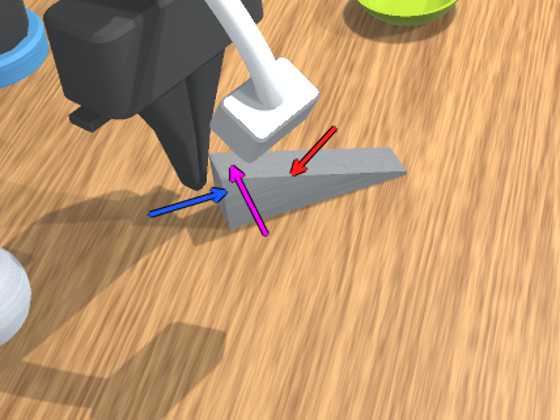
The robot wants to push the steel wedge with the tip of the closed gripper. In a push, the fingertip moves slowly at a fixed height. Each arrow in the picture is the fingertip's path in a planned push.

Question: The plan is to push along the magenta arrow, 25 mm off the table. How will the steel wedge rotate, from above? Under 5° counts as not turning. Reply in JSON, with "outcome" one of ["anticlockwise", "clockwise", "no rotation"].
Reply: {"outcome": "clockwise"}
